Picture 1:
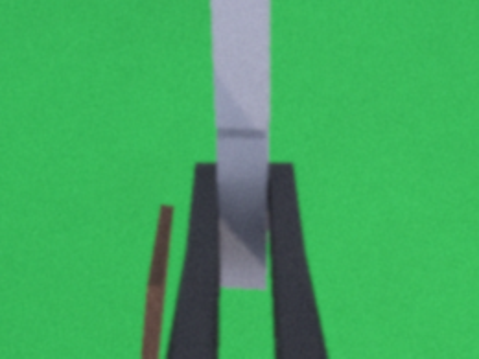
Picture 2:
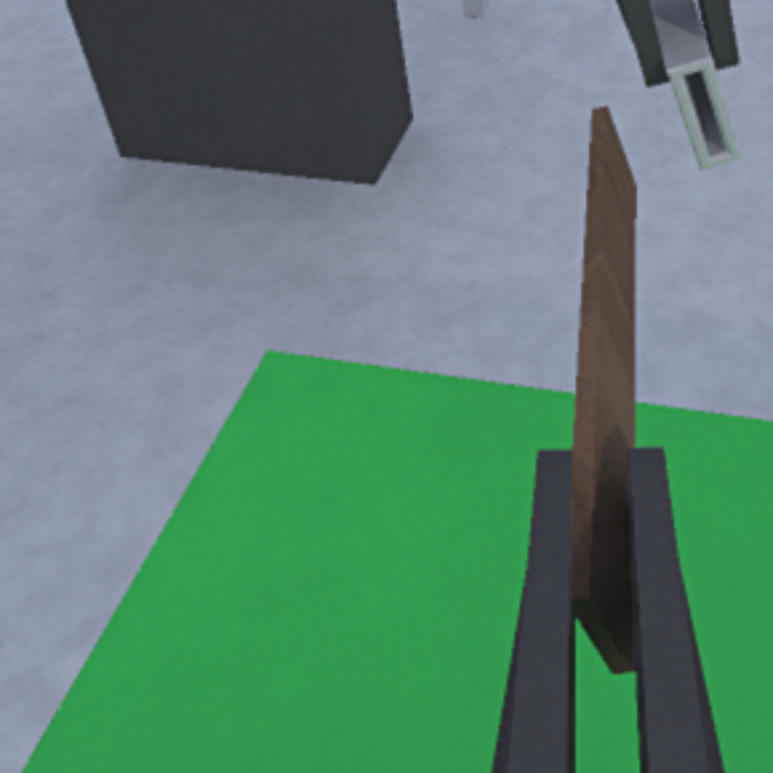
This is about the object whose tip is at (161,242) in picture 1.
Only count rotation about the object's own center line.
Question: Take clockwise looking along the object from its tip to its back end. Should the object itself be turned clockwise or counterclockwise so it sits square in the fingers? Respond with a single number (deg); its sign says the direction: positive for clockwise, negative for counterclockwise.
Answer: -15

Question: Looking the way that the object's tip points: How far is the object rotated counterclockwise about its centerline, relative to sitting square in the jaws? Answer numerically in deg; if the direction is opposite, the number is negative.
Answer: +15

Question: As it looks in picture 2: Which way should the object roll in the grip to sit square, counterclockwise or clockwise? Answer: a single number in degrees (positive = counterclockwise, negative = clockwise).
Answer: -15

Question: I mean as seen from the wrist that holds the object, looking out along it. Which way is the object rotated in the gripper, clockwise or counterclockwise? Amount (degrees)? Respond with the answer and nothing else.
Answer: counterclockwise, 15°
